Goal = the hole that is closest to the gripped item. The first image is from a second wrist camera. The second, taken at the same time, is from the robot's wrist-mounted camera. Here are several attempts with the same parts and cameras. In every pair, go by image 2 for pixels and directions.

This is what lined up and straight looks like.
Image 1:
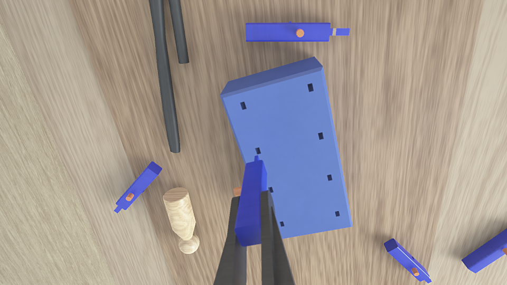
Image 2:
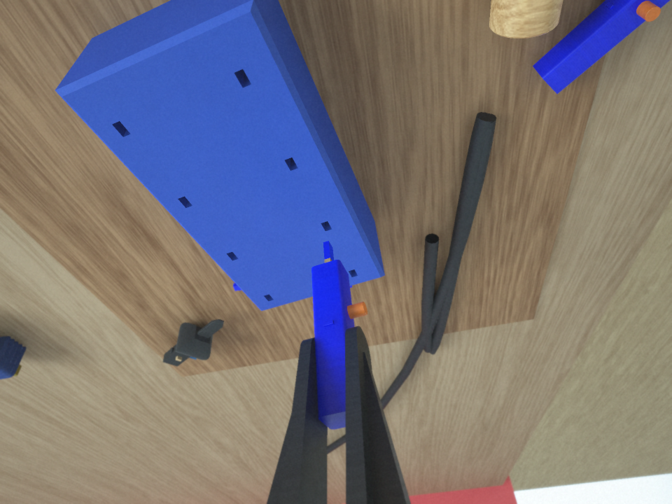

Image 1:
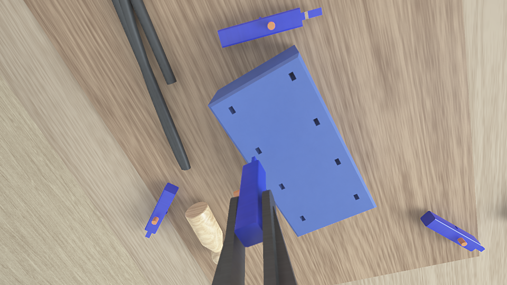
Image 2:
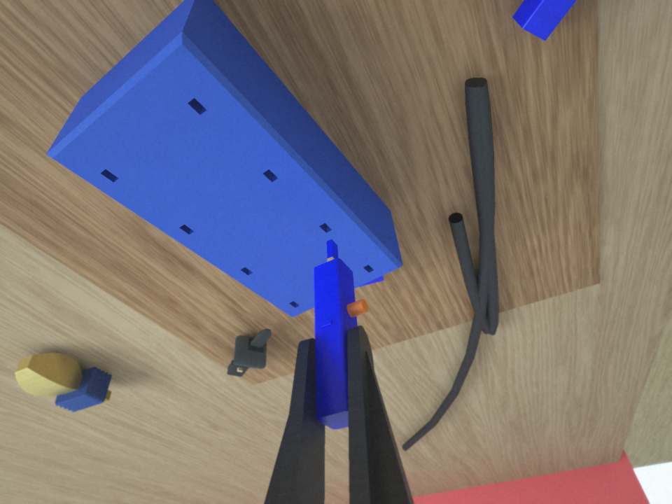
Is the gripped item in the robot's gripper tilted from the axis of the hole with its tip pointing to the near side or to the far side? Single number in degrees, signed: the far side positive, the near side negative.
-1

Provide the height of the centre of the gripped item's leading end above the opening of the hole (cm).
0.79 cm

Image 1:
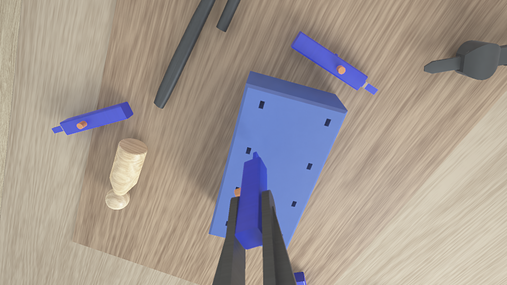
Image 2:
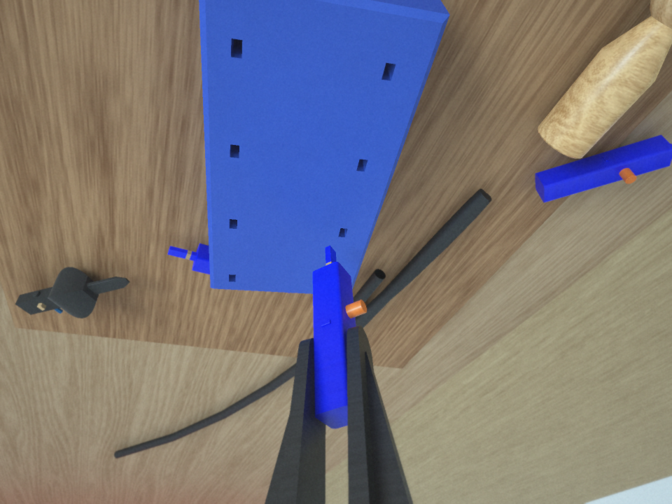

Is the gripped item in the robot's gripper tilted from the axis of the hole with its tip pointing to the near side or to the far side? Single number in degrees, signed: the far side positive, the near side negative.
4

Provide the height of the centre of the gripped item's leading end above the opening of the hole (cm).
0.59 cm
